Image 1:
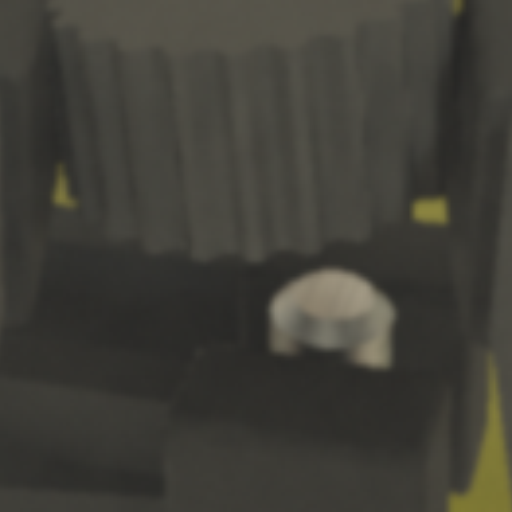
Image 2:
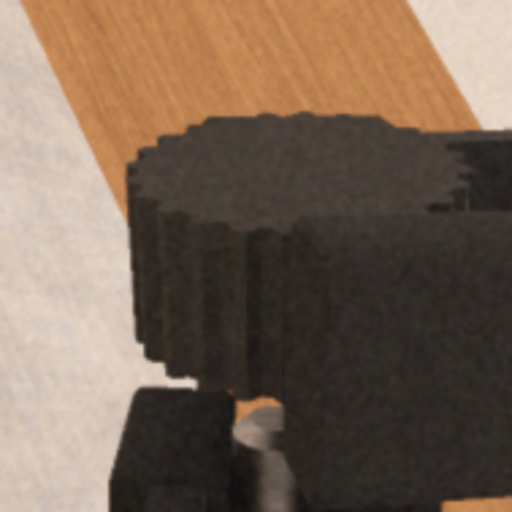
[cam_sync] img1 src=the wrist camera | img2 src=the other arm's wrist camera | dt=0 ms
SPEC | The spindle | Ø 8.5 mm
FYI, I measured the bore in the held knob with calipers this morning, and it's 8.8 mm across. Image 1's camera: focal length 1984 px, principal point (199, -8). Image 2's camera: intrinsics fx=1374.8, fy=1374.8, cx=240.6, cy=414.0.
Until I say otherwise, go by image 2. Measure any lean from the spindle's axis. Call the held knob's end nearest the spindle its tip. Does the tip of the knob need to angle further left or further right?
Further left

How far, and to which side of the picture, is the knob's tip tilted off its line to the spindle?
3° to the right

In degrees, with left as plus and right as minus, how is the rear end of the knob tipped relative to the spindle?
+3°

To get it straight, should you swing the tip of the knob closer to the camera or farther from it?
closer

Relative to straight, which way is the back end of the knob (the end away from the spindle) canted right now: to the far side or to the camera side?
Camera side

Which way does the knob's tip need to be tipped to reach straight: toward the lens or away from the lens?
Toward the lens, by 7°.

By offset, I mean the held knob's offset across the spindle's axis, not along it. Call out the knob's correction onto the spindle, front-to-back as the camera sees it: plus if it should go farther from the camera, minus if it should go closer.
+5.1 mm

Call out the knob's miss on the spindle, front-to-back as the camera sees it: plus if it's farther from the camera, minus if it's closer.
-5.1 mm

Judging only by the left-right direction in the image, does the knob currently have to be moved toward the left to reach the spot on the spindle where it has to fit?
Yes
